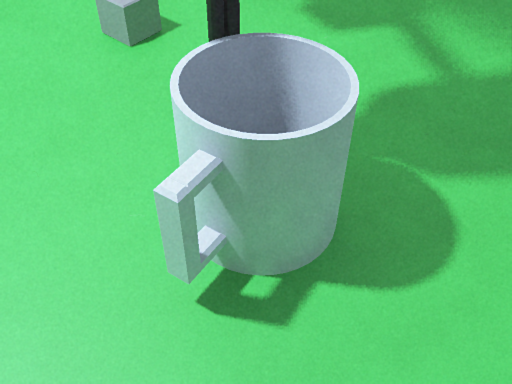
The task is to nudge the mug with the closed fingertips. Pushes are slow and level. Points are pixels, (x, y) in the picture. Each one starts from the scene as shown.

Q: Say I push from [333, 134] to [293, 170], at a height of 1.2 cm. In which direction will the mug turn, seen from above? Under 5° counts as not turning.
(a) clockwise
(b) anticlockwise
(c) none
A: c

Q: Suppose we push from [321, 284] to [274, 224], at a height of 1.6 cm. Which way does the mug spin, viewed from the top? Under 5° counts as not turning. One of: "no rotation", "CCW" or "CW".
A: no rotation

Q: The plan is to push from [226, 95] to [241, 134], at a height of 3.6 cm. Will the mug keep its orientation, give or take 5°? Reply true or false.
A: true
